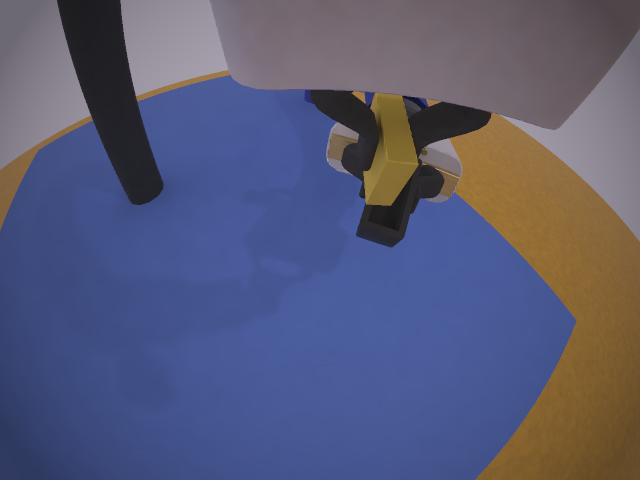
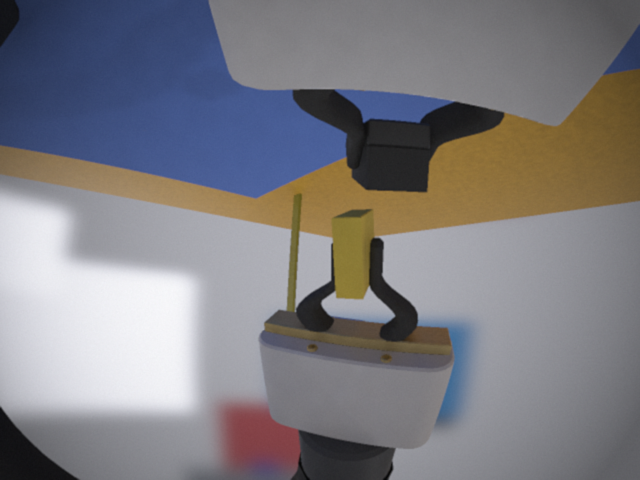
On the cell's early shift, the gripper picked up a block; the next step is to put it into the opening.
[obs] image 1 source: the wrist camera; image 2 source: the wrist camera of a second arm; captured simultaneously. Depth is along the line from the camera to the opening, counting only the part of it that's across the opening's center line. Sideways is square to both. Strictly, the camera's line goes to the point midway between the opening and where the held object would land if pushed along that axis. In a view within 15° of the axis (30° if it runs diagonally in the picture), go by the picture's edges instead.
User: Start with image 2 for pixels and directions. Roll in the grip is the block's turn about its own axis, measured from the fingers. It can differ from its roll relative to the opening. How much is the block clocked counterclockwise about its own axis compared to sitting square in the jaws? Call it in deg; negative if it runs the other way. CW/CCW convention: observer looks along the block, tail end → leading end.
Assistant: 0
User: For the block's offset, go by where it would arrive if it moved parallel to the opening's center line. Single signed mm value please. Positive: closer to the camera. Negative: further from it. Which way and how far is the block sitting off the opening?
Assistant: 2.2
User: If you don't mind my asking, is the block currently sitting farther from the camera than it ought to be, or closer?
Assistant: closer
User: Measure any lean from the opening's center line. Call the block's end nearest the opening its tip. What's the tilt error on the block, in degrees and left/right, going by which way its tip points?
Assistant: 5° left
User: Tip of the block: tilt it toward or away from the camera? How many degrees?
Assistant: Toward, 8°
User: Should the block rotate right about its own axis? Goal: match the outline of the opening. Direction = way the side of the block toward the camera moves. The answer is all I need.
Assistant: Yes
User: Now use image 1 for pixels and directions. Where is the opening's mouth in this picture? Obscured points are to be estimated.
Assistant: [393, 190]
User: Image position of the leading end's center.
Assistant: [374, 171]
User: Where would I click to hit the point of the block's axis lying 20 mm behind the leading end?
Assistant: [387, 144]
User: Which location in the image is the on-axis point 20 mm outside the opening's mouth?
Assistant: [402, 172]
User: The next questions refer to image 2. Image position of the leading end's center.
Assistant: [355, 212]
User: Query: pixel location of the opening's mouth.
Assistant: [383, 183]
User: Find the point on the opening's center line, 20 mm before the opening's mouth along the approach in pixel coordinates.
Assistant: [380, 228]
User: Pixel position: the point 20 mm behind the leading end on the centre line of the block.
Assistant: [357, 258]
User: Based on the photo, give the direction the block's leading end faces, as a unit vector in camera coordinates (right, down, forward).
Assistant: [-0.07, -0.98, -0.18]
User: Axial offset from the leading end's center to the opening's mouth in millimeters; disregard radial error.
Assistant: 12.9 mm
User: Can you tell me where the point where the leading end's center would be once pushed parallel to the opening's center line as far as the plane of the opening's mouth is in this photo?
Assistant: [356, 182]
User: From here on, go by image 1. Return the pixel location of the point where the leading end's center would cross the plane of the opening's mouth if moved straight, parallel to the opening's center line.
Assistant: [371, 182]
